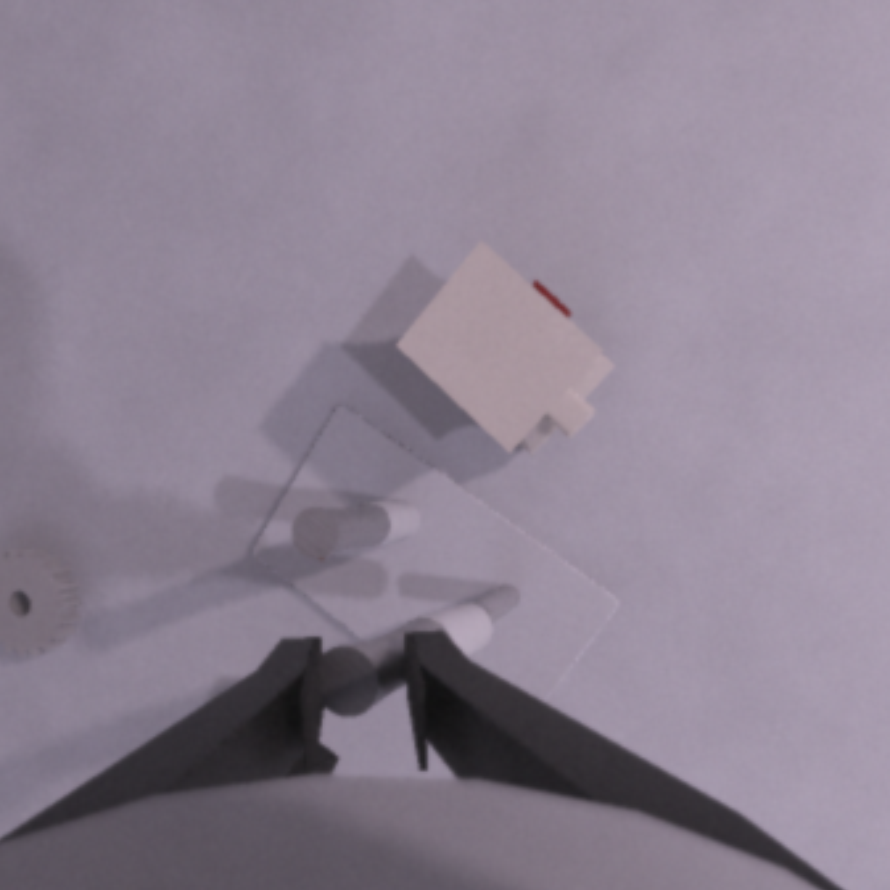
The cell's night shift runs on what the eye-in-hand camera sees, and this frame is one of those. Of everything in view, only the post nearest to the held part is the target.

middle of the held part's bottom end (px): (468, 628)
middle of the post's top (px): (476, 616)
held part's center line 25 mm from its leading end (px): (431, 644)
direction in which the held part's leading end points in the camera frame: [0.42, -0.13, 0.90]
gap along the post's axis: 18 mm
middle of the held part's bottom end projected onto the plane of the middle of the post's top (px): (485, 616)
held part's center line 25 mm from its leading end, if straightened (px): (439, 647)
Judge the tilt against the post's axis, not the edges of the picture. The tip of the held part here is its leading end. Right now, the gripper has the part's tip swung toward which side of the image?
Right
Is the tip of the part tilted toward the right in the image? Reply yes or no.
yes
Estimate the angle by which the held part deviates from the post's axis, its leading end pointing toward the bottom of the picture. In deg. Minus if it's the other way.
+1
